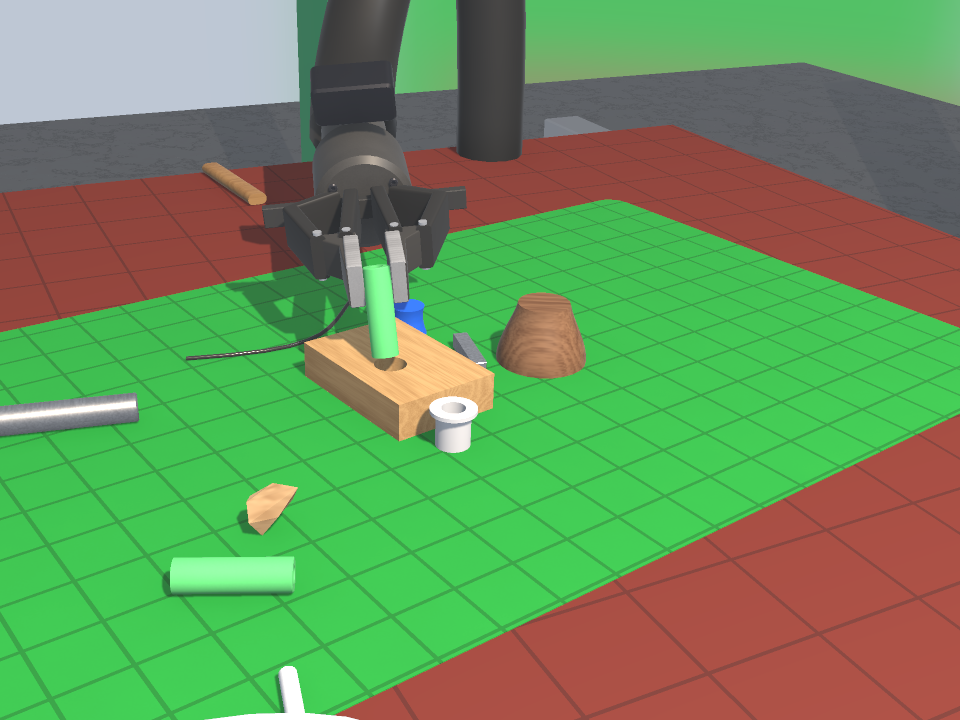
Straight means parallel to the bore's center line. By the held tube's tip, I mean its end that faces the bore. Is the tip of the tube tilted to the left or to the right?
The tip is tilted to the right.

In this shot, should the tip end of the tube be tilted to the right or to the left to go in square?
It should be tilted to the left.

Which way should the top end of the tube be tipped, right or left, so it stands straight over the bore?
It should be tipped right.

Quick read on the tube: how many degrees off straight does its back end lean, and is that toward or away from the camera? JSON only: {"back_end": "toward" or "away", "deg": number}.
{"back_end": "away", "deg": 13}

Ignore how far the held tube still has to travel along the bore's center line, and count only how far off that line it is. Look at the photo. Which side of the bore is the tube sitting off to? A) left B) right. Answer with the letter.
A

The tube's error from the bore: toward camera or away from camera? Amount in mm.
Away from camera, 3 mm.

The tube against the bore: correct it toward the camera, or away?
toward the camera

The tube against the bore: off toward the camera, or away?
away
